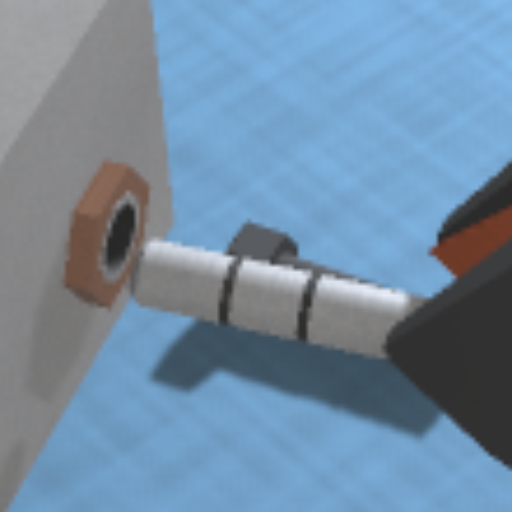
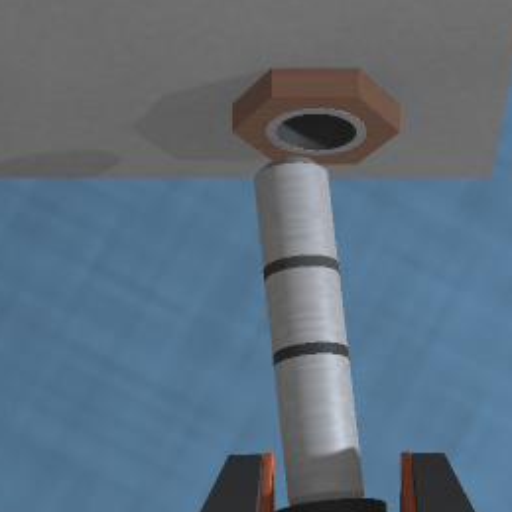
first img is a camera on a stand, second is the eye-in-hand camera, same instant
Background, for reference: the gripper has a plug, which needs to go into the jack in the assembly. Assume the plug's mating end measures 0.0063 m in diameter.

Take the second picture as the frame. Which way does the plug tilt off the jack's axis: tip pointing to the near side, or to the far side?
Near side

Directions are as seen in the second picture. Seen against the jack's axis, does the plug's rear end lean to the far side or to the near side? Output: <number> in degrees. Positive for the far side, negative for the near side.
4

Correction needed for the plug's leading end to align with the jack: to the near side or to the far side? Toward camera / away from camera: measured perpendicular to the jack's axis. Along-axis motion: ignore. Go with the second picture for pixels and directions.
Near side

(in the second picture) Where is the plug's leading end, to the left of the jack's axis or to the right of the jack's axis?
Left
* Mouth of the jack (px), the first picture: (119, 237)
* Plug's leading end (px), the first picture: (136, 270)
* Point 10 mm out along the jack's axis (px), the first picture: (217, 262)
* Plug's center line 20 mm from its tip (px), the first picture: (342, 314)
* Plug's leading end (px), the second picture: (289, 166)
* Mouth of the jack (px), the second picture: (316, 132)
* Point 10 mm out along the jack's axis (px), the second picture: (316, 241)
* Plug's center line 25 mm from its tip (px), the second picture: (321, 451)
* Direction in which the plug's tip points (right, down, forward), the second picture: [-0.12, -0.98, 0.16]
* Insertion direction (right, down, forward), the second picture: [-0.02, -0.97, 0.23]
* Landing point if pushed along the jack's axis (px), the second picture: (289, 138)
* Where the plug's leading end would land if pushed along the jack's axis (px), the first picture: (111, 264)
